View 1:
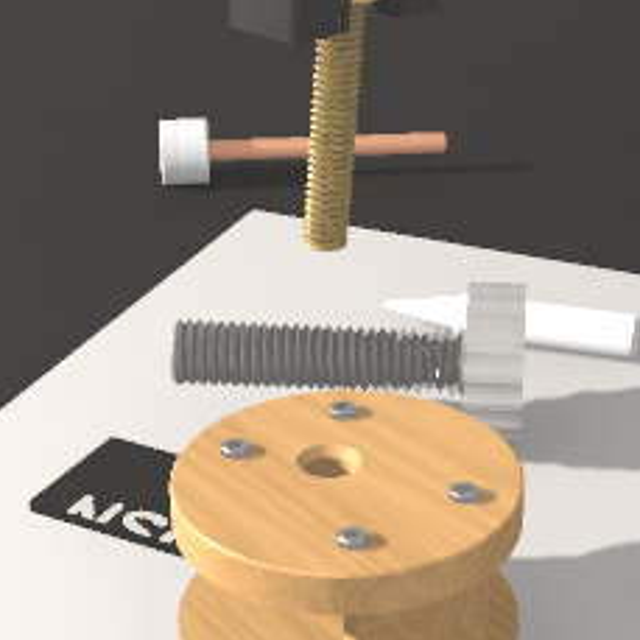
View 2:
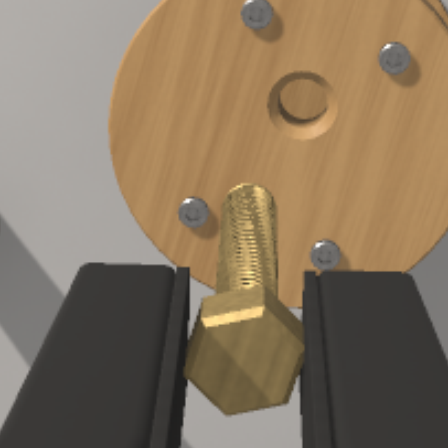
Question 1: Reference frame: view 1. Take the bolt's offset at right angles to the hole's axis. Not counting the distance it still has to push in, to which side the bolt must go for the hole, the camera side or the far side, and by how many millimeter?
To the far side, 5 mm.
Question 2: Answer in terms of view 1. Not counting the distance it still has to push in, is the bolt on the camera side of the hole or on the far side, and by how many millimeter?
On the camera side, 5 mm.
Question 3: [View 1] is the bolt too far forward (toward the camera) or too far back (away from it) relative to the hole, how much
too far forward, 5 mm
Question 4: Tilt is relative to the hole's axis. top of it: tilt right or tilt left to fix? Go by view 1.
left
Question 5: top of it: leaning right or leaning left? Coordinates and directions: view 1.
right
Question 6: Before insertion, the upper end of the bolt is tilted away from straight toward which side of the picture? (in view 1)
Right
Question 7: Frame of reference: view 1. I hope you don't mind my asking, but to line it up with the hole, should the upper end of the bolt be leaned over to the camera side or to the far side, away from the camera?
Camera side
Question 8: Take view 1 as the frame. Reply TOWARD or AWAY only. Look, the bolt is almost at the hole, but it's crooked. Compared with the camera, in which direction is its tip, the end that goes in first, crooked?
TOWARD
